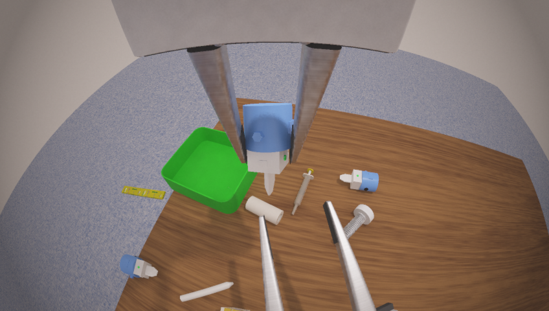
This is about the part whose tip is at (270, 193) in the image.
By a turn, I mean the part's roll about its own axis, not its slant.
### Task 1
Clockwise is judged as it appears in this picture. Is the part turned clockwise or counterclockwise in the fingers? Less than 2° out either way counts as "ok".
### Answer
clockwise
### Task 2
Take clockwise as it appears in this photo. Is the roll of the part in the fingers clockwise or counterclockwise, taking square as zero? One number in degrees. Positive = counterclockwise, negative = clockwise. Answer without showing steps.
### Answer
-17
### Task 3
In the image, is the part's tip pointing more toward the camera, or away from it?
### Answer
away
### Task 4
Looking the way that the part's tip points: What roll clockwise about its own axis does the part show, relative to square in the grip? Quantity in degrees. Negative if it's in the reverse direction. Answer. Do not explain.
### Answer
17
